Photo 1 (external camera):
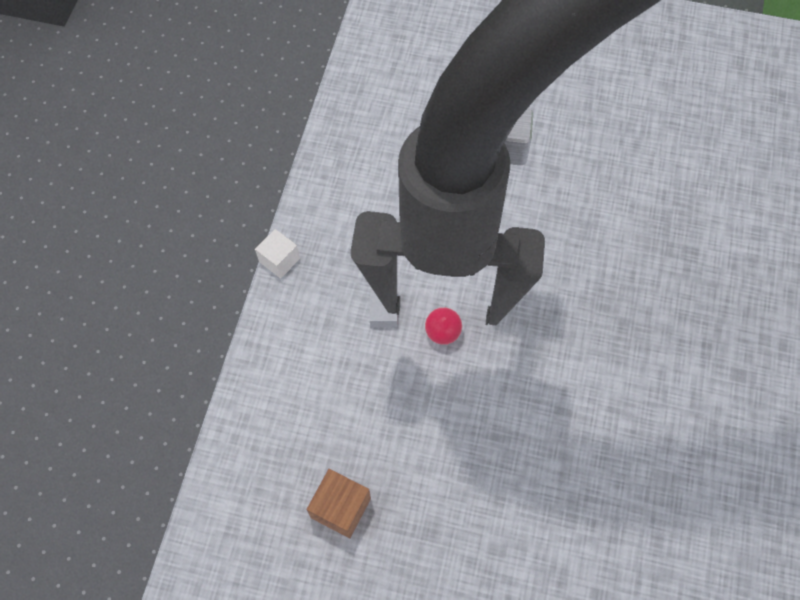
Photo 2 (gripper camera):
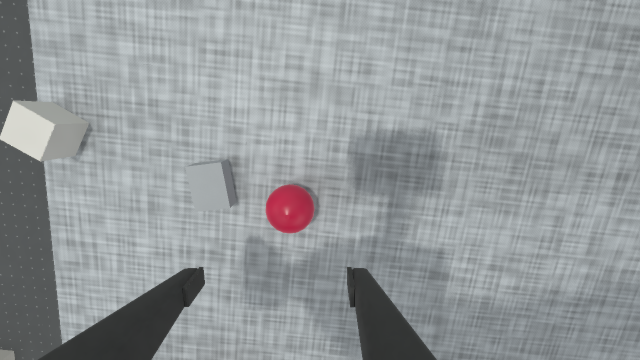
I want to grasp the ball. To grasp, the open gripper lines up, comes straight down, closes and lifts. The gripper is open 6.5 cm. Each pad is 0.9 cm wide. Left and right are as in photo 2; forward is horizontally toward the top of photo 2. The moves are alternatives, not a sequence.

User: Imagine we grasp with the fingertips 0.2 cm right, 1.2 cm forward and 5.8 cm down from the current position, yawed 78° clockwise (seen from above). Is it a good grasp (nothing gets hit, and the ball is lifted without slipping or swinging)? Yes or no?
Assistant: Yes

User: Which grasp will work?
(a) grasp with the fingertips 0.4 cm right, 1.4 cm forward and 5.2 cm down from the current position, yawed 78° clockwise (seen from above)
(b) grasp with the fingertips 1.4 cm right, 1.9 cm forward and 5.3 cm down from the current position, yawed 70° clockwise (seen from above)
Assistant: (a)

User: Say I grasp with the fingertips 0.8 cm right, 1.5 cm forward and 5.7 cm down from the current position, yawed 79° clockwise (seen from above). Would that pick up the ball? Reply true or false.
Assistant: true

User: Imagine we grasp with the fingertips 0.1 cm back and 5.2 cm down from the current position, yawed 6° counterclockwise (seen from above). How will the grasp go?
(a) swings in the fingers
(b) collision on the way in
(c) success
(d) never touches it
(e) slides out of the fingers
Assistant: e

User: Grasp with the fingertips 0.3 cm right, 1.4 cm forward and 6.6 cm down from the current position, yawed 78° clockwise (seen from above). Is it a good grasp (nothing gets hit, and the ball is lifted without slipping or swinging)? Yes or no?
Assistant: Yes

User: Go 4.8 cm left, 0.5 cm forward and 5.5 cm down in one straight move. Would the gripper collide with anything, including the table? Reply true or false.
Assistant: true
